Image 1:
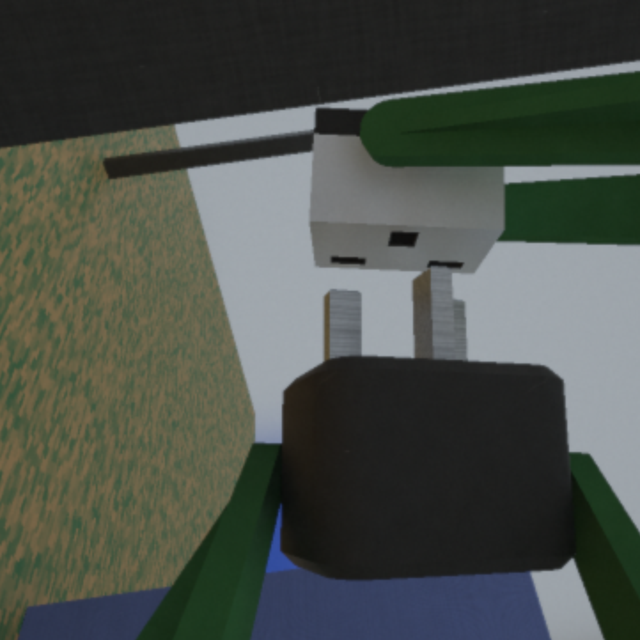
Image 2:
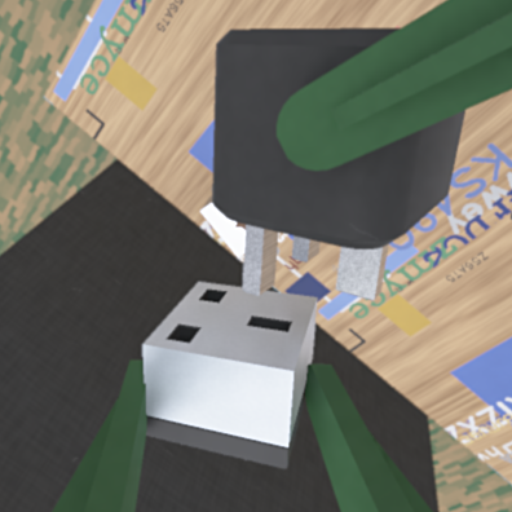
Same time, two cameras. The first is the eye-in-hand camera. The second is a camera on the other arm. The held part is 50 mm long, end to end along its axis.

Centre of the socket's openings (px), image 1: (400, 250)
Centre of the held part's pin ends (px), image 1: (414, 283)
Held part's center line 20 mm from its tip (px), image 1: (417, 391)
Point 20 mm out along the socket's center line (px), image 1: (397, 342)
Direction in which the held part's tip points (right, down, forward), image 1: [-0.01, -0.97, 0.22]
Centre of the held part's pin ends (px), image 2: (323, 283)
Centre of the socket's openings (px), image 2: (237, 318)
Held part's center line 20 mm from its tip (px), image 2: (334, 192)
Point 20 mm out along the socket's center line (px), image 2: (240, 237)
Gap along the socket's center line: 0.0121 m
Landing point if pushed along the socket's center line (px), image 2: (318, 334)
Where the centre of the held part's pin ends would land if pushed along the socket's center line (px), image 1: (416, 221)

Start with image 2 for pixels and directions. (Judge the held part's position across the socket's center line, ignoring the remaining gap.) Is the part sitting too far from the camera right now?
No

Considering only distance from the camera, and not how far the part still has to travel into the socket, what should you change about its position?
Move it farther from the camera

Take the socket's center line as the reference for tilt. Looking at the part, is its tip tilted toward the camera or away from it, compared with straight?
away

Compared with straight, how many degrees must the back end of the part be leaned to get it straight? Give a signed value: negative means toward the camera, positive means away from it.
+3°

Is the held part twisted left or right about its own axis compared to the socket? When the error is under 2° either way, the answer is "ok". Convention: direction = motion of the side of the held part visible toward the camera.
Left

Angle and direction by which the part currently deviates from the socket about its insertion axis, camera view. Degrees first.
17° clockwise

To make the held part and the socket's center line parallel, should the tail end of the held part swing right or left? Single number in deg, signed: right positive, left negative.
-1

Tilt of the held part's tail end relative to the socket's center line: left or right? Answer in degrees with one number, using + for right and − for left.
1
